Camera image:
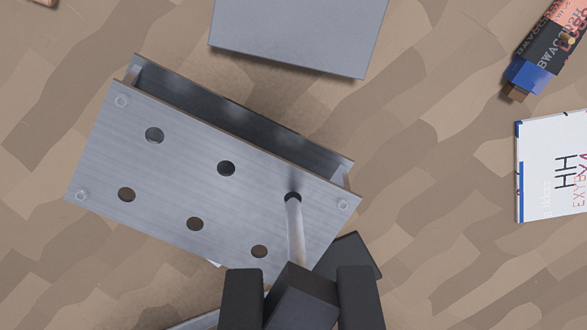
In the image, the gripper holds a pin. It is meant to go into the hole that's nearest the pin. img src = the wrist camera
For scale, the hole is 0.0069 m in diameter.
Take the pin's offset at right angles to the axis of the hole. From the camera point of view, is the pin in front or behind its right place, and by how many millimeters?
In front, 1.3 mm
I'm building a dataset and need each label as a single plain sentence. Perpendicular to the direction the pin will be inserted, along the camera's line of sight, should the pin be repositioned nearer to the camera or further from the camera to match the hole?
It should be repositioned further from the camera.
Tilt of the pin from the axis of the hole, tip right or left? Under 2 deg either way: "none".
none
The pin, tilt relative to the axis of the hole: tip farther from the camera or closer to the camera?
Farther
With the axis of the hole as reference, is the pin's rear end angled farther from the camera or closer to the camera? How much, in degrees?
Closer, 8 deg
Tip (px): [292, 201]
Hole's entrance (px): [292, 199]
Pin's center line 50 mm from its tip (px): [298, 273]
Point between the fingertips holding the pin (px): [300, 288]
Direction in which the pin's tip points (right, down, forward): [-0.03, -0.35, 0.94]
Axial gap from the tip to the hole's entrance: 3.8 mm
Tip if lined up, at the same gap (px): [292, 204]
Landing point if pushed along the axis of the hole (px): [292, 196]
